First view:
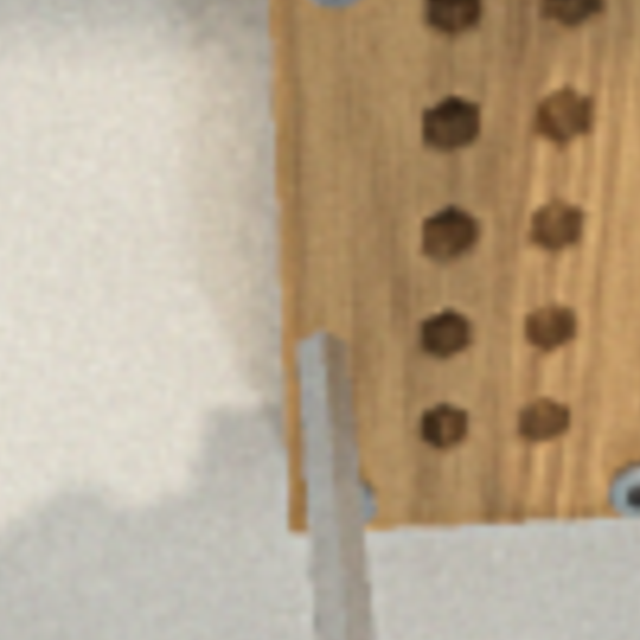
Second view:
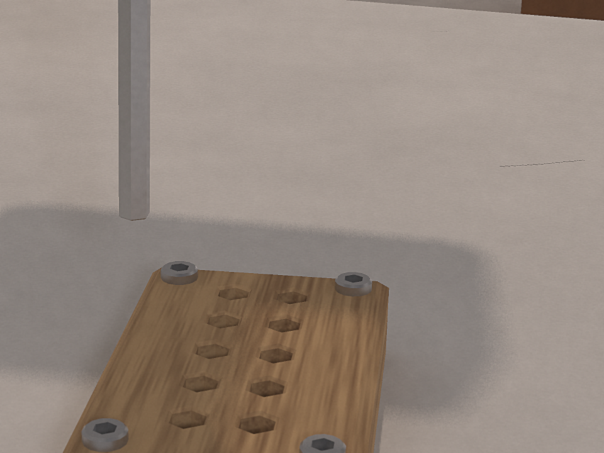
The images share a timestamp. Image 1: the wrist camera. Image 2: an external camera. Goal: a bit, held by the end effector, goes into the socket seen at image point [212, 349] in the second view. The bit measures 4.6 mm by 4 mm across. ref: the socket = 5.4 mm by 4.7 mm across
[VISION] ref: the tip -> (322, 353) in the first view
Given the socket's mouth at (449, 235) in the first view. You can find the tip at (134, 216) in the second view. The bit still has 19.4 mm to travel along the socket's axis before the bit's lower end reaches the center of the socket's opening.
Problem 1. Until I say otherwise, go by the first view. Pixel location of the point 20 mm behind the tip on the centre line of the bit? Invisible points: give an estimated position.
(334, 501)
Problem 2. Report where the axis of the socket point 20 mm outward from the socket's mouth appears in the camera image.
(465, 367)
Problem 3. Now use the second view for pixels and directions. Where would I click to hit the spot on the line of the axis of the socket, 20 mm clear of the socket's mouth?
(212, 221)
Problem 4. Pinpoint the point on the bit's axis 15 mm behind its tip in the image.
(134, 114)
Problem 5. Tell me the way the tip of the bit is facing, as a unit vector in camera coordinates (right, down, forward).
[-0.04, 0.93, 0.36]
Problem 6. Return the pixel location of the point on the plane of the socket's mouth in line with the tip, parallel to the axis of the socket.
(136, 338)
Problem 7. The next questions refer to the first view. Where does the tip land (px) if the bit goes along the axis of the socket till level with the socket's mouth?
(316, 225)
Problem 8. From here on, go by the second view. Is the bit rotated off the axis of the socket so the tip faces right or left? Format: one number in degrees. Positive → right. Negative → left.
-1
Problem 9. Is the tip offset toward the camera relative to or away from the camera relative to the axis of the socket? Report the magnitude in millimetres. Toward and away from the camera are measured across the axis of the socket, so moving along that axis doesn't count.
4 mm away
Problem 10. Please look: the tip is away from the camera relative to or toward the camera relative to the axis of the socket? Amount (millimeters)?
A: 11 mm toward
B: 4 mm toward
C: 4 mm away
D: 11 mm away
C
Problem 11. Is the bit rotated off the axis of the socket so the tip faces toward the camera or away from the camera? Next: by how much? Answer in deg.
1 degree toward
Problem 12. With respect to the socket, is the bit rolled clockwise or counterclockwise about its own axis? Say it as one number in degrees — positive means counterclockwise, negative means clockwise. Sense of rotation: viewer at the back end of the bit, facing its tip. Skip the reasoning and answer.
0
